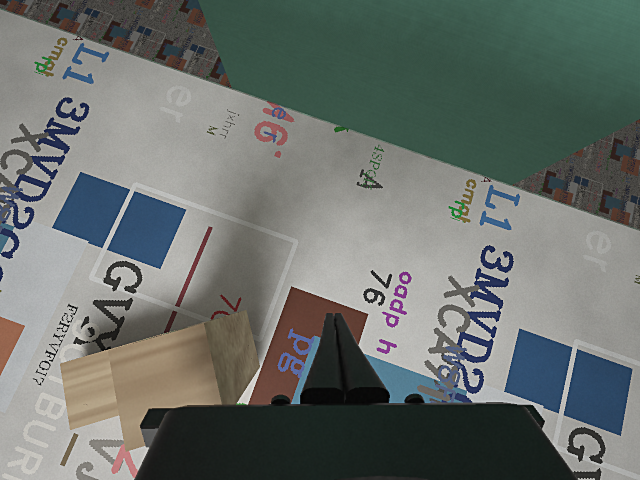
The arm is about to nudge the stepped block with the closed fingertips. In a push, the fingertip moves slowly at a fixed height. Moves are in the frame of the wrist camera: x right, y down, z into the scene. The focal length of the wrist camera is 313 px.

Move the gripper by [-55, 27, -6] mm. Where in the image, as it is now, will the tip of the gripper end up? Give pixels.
[193, 393]

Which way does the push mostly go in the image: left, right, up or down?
left

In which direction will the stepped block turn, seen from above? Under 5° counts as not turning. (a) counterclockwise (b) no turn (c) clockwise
c

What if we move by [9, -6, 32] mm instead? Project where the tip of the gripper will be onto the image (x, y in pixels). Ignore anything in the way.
[348, 292]

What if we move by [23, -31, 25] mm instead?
[378, 243]
